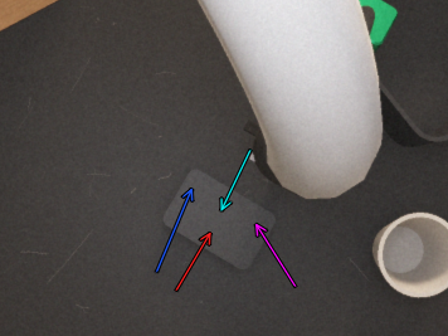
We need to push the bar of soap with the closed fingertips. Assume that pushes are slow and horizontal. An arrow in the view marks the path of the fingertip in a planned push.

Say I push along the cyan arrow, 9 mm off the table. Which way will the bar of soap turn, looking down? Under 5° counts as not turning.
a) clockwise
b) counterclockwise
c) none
c
